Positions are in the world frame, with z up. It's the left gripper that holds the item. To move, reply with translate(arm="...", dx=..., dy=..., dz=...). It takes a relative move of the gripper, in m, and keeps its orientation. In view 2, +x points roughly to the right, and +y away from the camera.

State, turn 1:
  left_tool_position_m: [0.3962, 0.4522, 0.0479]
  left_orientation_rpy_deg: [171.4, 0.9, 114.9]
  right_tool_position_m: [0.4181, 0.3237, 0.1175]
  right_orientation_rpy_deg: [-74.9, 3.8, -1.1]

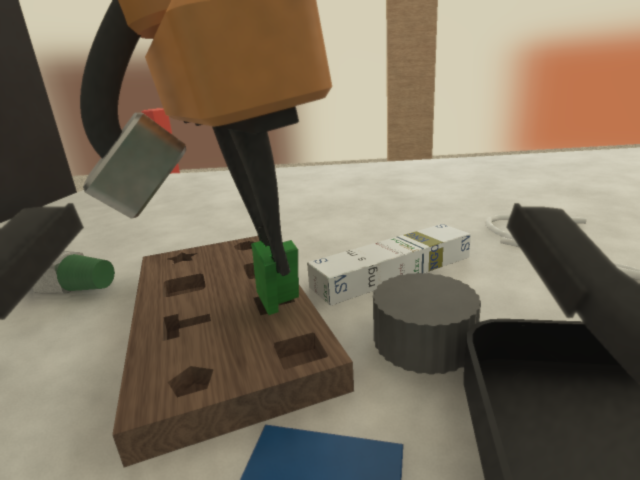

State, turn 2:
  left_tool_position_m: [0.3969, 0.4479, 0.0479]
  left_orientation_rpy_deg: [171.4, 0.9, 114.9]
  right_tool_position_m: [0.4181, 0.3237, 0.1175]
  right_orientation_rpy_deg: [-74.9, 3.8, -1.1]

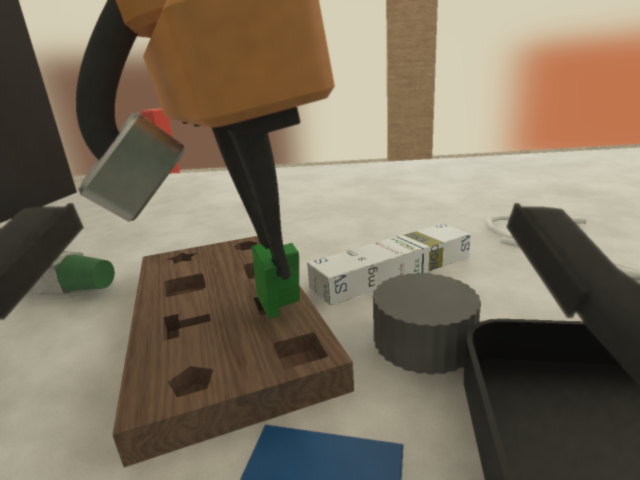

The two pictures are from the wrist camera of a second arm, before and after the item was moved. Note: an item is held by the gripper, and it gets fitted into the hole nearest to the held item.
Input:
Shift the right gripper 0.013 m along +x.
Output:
translate(arm="right", dx=0.0130, dy=0.0000, dz=0.0000)
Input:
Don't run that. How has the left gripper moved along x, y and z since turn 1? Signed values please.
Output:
[0.0007, -0.0043, 0.0000]
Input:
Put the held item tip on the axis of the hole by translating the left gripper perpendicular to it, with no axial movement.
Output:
translate(arm="left", dx=-0.0045, dy=0.0101, dz=0.0000)
